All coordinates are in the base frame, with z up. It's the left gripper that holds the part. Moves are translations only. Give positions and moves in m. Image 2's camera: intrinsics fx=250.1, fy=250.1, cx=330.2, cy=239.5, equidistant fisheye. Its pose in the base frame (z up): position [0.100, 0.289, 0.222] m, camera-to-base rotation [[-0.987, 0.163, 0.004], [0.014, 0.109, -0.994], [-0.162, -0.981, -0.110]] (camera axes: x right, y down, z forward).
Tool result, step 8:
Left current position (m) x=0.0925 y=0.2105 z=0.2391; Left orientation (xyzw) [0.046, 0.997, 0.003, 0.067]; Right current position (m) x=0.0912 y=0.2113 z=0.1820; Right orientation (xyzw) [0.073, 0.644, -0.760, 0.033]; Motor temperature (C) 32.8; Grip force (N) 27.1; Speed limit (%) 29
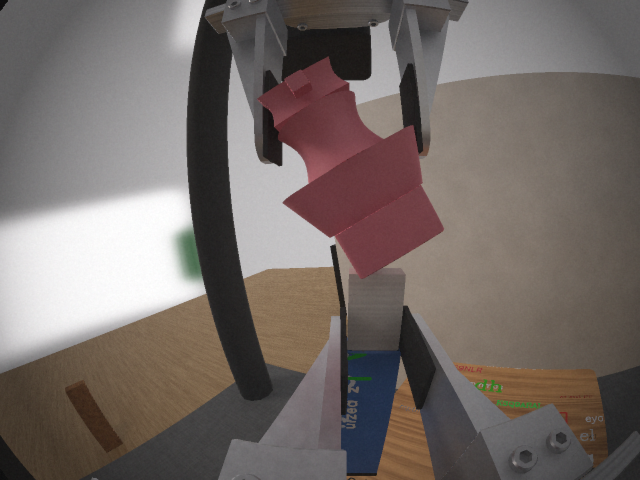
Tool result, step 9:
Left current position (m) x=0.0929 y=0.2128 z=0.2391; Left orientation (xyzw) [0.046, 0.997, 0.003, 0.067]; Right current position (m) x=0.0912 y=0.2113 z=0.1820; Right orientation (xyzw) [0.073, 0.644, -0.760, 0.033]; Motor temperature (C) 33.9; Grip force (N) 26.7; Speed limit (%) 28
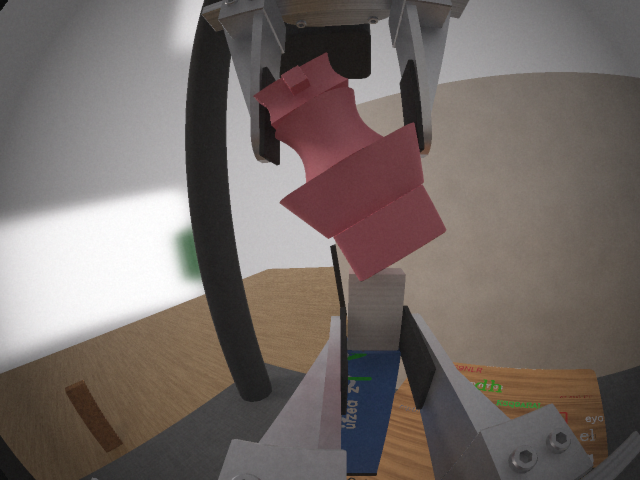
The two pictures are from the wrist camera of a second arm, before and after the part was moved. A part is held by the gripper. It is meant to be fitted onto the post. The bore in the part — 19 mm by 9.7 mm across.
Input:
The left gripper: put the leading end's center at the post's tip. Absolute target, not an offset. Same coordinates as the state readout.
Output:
x=0.0999 y=0.2085 z=0.2330
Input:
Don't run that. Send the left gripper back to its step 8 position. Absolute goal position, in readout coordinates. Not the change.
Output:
x=0.0925 y=0.2105 z=0.2391
